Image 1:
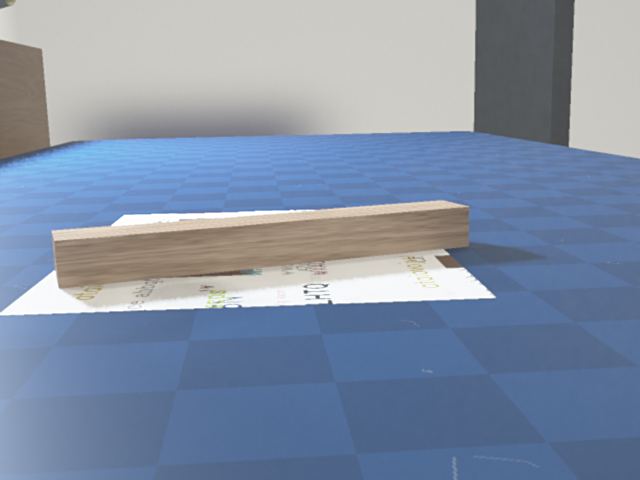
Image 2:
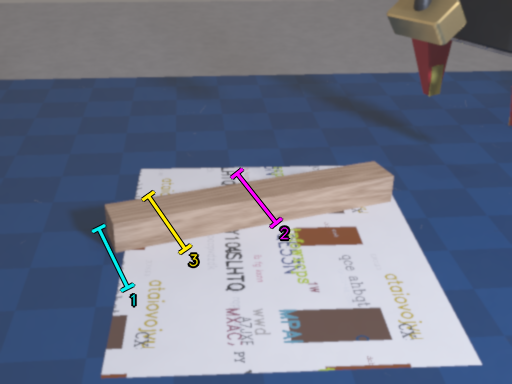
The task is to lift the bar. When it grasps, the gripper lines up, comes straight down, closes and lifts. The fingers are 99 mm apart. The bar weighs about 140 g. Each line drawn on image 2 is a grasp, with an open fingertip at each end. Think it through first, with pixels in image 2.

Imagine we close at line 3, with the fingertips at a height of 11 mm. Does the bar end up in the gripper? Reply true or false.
Open fingertips: [148, 195] and [185, 249]
Way in: clear.
The fingers overlap it by 15 mm from their tips.
Width at the pads: 34 mm
Once gripped, the pads press on it head-on.
Weight: about 140 g
Center of mass: [255, 203], 80 mm horizontally from the middle of where it's gripped
The pads can hold that.
Answer: true
